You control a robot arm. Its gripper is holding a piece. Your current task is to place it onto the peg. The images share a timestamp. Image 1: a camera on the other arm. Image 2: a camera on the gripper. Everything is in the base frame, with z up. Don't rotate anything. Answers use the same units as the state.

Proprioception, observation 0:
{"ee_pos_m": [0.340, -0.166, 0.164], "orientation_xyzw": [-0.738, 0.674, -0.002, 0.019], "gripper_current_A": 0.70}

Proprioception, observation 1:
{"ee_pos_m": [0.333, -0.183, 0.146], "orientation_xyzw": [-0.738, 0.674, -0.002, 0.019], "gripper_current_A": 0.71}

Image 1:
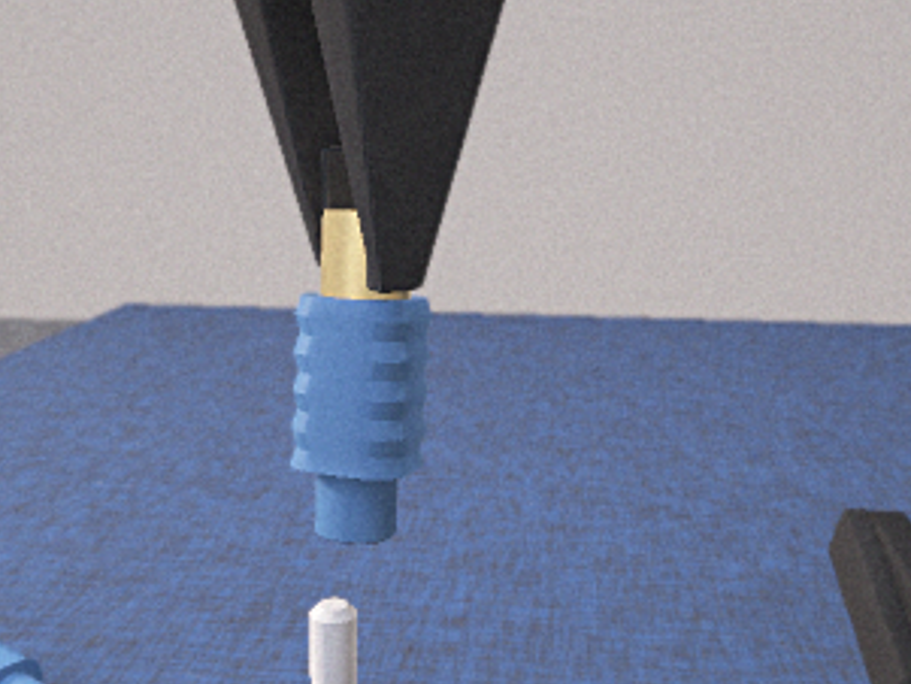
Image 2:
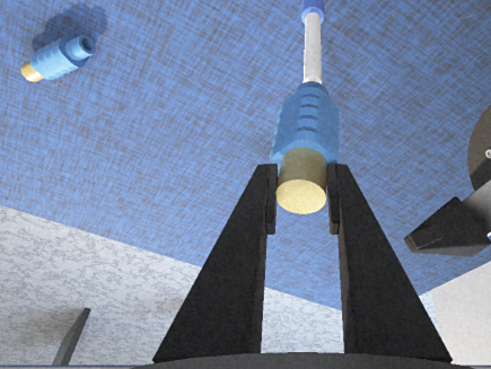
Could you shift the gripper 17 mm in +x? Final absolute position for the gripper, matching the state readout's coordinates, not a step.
[0.350, -0.183, 0.146]

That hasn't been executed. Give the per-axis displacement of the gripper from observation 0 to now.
[-0.007, -0.017, -0.018]
